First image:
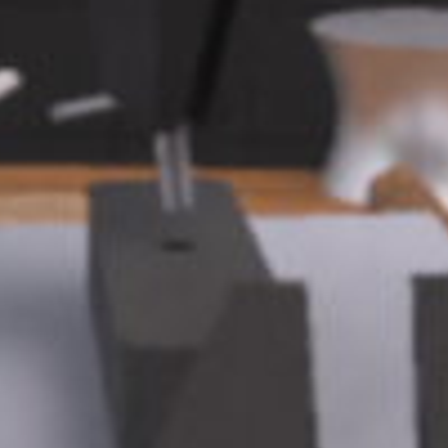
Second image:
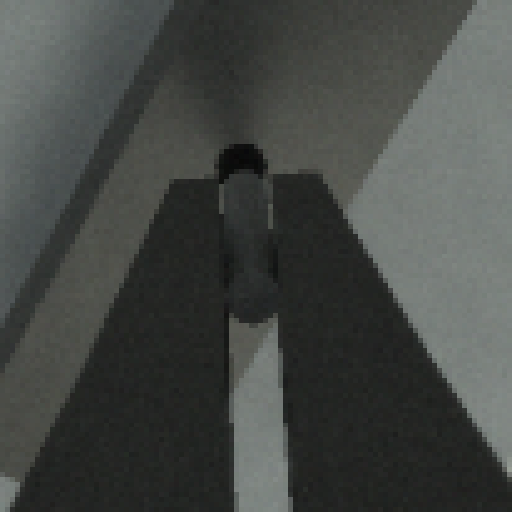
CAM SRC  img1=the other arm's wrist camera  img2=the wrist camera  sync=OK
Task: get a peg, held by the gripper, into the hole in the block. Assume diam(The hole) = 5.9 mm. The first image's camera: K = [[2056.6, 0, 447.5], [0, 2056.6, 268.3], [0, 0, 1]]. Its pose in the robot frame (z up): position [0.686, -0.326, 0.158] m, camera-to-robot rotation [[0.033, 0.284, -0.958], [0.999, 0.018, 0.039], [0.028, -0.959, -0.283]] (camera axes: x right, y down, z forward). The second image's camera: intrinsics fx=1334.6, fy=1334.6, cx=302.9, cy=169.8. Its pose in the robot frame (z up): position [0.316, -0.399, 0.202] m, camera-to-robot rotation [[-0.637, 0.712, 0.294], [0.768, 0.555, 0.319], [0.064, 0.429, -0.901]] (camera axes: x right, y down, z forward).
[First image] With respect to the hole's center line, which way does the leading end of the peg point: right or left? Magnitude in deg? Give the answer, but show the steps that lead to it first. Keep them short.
Leading end at (178, 207)
10 mm back along its center line: (171, 145)
If it were straight, that would be at (177, 146)
The difference has a component of 5.8 px left
At about 6.3 px/mm, that's 5.8 / 6.3 = 0.9 mm
Its back end leans asin(0.9 / 10) = 5° that way, so its leading end points right
Answer: 5° right
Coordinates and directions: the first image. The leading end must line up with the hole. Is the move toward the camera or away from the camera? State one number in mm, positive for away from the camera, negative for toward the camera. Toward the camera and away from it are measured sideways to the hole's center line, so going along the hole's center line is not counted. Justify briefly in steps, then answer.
The first image: leading end at (178, 207), hole at (177, 245)
The second image: leading end at (244, 192), hole at (241, 167)
Let g be the gap along the axis, d the offset away from the first image's camera, and s the offset to the right in the first image
s ≈ 0.2 mm
In the first image it looks 6.2 mm out along the axis: 0.96 g + 0.27 d = 6.2
In the second image it looks 2.7 mm out along the axis: 0.43 g - 0.73 d + 0.53 s = 2.7
Solving: g = 6.4 mm, d = 0.2 mm
Answer: -0.2
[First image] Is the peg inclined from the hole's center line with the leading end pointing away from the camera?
no
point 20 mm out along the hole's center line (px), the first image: (176, 124)
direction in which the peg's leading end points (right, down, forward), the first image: [0.08, 0.98, 0.16]
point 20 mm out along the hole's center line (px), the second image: (245, 253)
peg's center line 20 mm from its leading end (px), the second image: (249, 254)
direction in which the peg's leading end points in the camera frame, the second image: [-0.06, -0.27, 0.96]
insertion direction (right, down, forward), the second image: [-0.06, -0.43, 0.90]
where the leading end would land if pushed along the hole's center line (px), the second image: (243, 166)
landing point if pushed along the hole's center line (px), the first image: (178, 245)
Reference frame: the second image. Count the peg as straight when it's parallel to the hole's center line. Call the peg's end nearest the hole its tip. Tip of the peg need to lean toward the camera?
Yes
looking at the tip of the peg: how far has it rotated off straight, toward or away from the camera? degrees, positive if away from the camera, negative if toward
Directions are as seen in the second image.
+9°
